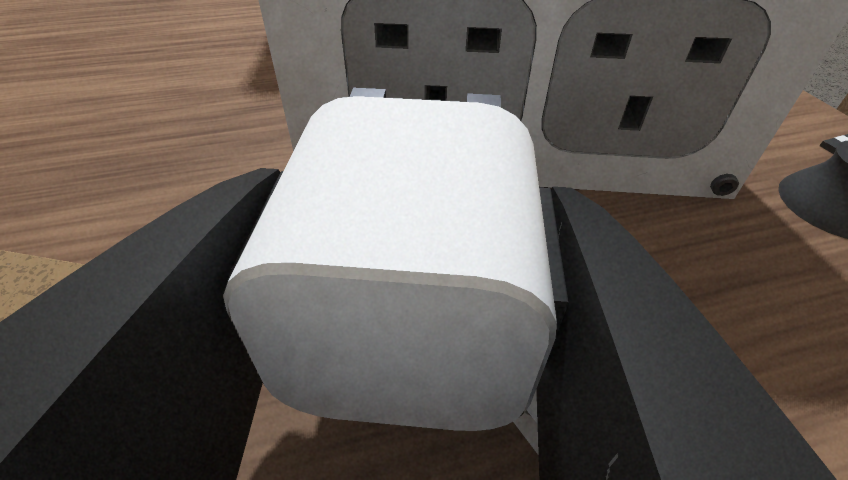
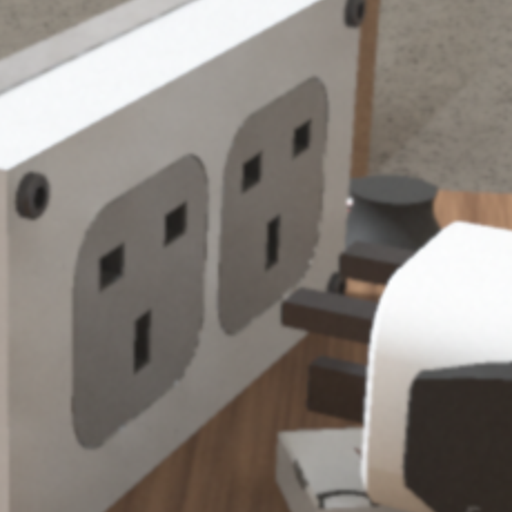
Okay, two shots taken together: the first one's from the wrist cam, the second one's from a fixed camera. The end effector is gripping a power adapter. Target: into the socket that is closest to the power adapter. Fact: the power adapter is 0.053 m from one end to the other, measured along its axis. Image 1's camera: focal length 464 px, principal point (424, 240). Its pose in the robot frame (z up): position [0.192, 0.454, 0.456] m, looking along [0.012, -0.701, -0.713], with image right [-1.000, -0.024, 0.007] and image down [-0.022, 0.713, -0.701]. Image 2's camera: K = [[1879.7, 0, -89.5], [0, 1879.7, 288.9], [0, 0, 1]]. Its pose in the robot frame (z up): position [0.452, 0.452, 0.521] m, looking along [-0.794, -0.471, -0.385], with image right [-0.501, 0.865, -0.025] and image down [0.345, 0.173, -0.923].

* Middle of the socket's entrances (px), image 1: (436, 76)
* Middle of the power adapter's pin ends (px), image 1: (425, 141)
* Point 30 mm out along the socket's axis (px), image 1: (425, 142)
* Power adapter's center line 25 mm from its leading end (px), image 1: (413, 222)
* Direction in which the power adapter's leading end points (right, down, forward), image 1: [0.09, -0.71, 0.70]
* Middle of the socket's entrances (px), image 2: (143, 299)
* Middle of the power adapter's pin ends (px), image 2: (313, 338)
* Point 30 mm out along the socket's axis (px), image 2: (317, 338)
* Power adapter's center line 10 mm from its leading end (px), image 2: (376, 351)
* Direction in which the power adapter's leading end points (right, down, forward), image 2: [-0.83, -0.19, 0.52]
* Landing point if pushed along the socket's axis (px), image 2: (143, 300)
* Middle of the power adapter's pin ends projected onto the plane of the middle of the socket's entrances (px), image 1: (436, 76)
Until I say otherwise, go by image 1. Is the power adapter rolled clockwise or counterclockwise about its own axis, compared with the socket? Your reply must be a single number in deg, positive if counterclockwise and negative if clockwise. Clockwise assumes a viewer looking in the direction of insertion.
0
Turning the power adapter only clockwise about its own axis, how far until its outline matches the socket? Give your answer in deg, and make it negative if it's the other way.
0
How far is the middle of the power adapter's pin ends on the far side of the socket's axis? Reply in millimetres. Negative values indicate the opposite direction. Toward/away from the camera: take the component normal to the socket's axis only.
+0.1
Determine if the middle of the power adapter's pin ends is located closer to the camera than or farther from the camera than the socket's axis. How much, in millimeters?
0.1 mm farther
